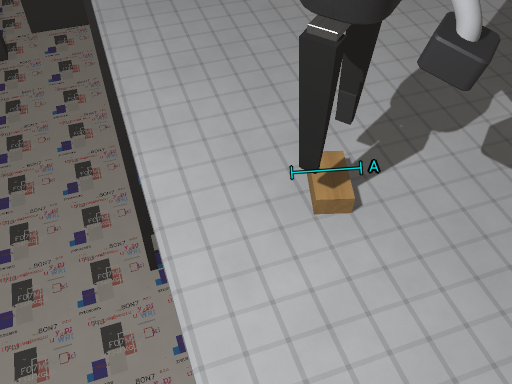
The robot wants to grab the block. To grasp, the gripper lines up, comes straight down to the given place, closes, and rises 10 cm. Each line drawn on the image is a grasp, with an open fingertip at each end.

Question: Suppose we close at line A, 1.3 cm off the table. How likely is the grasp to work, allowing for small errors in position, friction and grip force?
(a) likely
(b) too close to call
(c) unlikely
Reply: a
